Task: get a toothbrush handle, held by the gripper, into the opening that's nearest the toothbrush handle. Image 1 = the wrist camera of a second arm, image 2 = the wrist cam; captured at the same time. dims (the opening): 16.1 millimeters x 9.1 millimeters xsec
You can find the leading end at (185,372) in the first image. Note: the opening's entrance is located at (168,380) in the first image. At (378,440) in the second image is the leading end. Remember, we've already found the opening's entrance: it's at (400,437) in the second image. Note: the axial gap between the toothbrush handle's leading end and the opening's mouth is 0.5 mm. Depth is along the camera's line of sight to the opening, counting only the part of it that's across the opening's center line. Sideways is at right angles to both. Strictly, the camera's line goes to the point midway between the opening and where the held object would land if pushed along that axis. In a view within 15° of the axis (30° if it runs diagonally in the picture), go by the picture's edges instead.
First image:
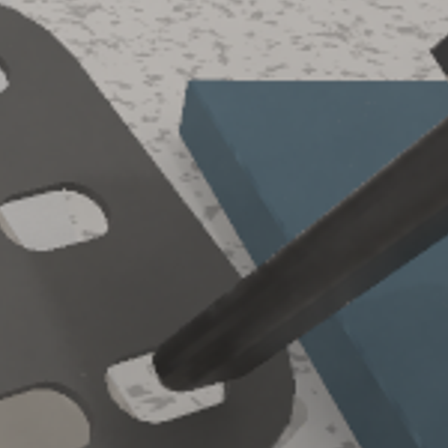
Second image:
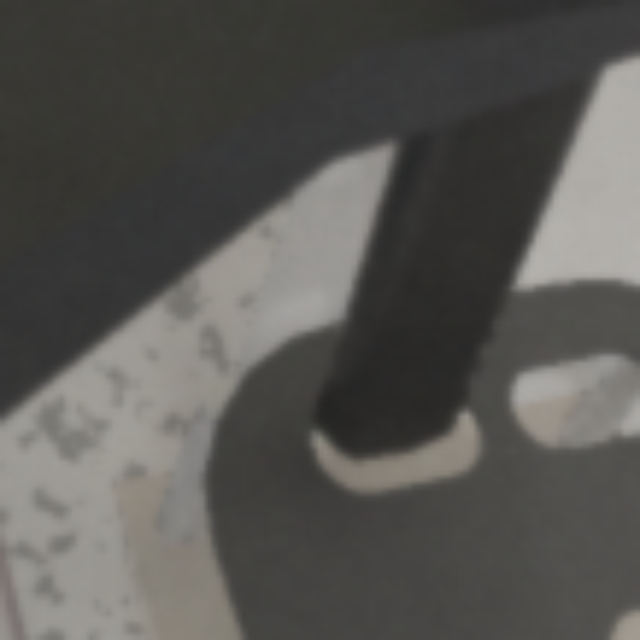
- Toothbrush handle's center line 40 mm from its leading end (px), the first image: (395,217)
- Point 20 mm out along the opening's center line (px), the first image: (243,282)
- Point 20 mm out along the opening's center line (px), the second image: (464,343)
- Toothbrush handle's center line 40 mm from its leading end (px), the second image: (486,142)
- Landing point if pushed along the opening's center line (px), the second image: (376,442)
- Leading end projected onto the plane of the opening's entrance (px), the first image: (183,375)

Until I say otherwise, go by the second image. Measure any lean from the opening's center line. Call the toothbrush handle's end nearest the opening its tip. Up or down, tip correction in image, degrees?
Up 9.8°

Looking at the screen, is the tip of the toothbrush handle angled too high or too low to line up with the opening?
Too low

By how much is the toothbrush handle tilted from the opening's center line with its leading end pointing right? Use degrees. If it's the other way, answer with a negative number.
4.0

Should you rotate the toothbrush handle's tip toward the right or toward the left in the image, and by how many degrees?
Toward the left, 4.0°

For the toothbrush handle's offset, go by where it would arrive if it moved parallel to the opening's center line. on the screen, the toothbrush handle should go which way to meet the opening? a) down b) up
b

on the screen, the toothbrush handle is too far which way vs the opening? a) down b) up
a

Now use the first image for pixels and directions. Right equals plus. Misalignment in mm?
1 mm

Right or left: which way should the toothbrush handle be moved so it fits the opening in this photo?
left
